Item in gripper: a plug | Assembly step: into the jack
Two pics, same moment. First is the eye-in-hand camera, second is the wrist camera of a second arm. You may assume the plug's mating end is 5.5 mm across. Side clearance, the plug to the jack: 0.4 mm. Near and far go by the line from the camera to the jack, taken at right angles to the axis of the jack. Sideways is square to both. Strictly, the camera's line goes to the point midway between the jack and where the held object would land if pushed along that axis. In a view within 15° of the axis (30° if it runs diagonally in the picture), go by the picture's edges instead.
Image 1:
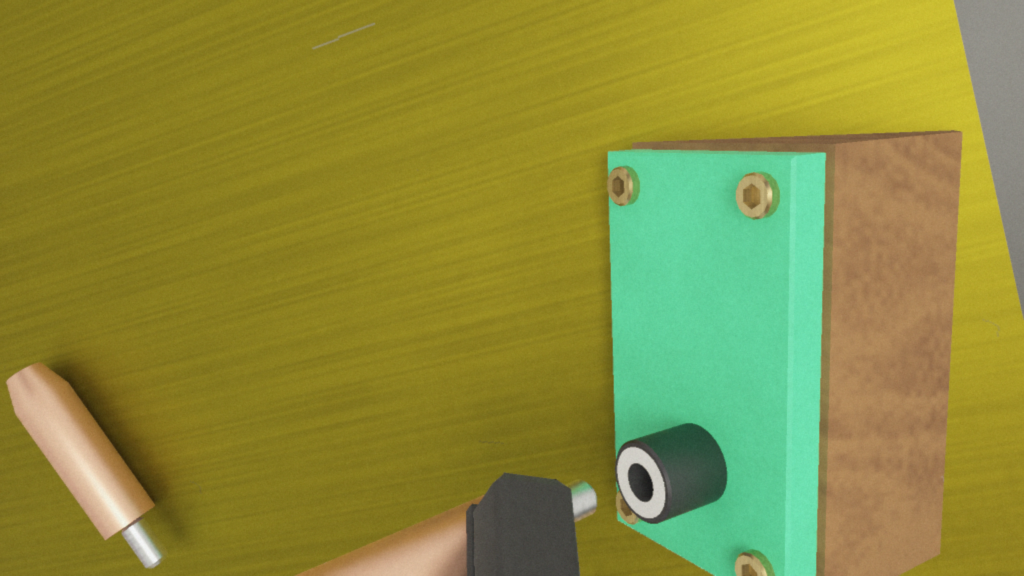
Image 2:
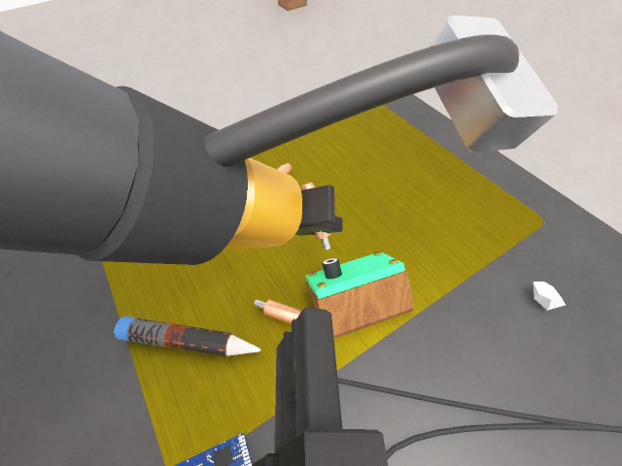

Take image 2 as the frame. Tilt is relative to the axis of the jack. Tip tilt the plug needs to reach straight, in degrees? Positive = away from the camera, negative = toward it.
-4°
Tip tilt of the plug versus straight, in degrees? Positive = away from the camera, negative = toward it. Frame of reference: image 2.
+4°
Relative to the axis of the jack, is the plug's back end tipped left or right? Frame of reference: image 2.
left
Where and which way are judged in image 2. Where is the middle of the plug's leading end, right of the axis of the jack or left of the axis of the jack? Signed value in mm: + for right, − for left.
0
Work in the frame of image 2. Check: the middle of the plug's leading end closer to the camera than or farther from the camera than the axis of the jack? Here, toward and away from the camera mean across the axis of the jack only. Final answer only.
farther
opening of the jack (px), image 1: (640, 482)
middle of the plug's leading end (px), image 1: (588, 495)
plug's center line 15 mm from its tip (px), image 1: (506, 532)
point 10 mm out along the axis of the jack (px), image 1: (589, 500)
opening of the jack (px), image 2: (330, 261)
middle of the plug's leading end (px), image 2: (327, 249)
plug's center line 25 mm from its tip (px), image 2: (317, 218)
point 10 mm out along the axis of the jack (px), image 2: (327, 248)
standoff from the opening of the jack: 10 mm
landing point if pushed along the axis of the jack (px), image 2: (330, 260)
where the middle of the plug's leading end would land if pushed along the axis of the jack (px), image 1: (637, 478)
